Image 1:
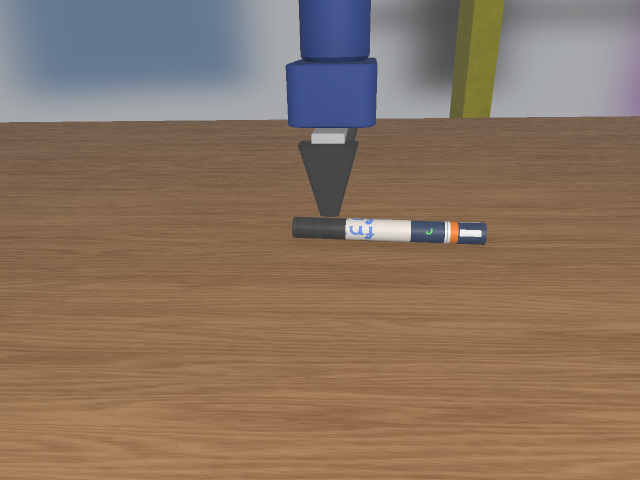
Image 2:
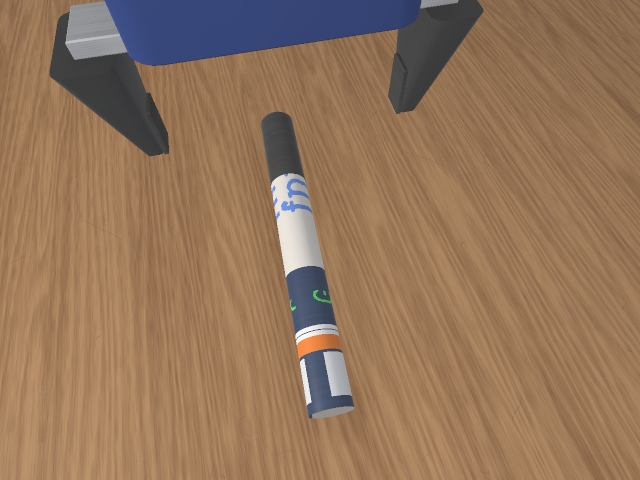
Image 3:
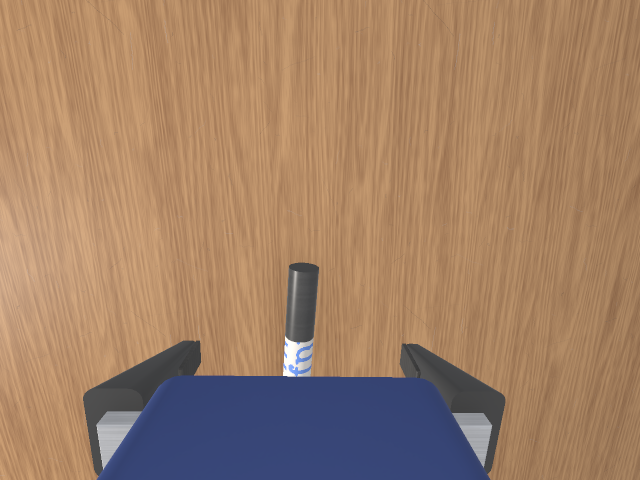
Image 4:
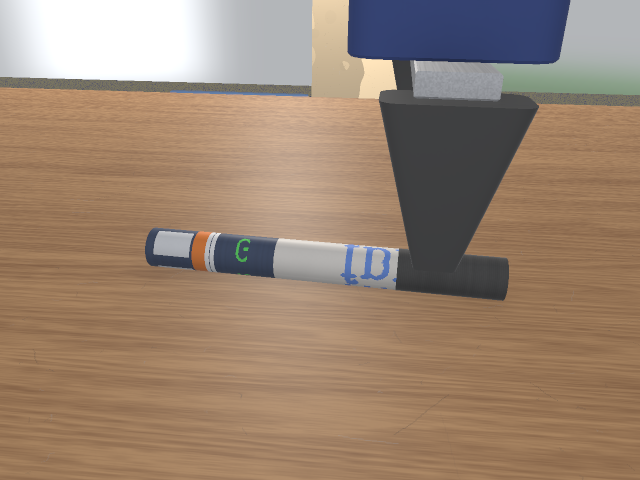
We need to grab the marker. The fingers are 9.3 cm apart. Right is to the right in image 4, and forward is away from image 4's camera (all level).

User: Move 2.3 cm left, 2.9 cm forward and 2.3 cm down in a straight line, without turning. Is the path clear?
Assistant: Yes
